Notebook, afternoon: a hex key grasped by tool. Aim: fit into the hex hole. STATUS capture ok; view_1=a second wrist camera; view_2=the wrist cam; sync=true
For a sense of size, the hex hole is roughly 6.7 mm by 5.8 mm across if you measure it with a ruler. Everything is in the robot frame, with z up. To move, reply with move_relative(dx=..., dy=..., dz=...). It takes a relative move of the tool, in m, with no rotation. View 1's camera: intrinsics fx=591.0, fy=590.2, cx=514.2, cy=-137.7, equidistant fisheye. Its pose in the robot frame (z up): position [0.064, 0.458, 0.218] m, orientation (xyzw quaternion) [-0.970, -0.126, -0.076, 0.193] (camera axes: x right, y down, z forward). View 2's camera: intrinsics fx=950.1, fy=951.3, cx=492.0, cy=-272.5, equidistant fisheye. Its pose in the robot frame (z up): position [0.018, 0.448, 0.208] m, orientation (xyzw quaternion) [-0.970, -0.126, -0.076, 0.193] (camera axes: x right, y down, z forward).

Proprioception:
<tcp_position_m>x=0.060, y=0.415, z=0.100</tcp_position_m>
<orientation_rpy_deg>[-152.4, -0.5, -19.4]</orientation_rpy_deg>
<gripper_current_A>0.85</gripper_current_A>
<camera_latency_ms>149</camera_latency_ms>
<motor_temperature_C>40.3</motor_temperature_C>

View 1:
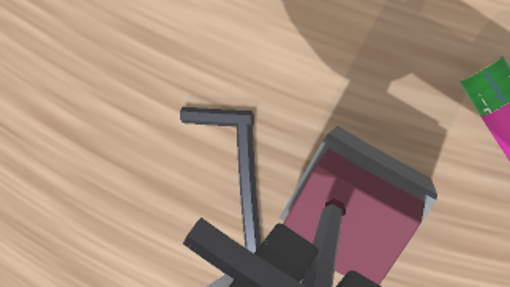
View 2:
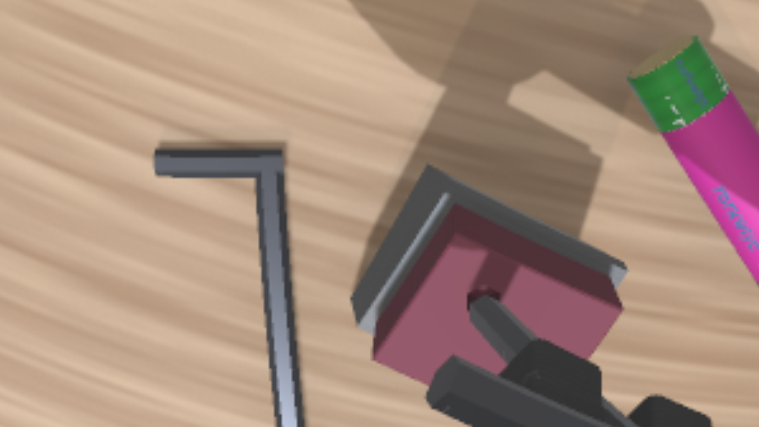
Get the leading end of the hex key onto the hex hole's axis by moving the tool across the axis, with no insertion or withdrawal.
move_relative(dx=0.000, dy=0.000, dz=0.000)
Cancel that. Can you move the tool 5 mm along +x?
move_relative(dx=0.005, dy=0.000, dz=0.000)
